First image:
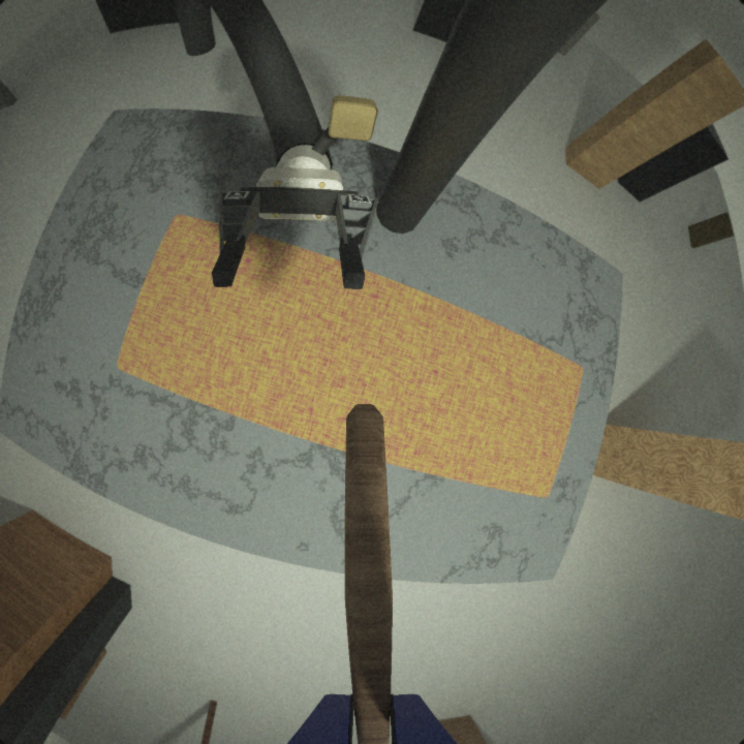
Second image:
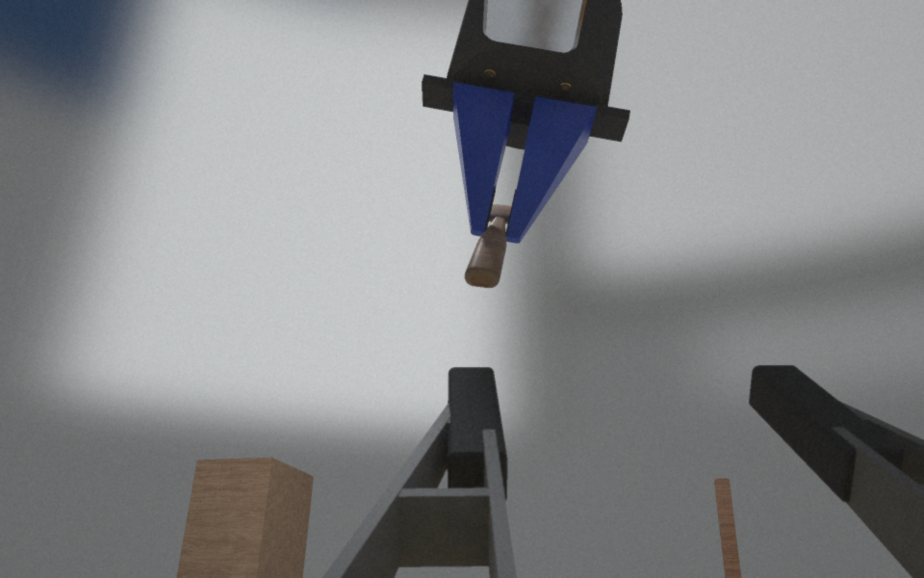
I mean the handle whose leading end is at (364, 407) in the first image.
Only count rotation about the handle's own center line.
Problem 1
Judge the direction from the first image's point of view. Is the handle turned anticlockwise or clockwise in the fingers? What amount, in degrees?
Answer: 4.2 degrees clockwise
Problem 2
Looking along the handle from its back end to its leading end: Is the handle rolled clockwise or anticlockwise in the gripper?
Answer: Clockwise
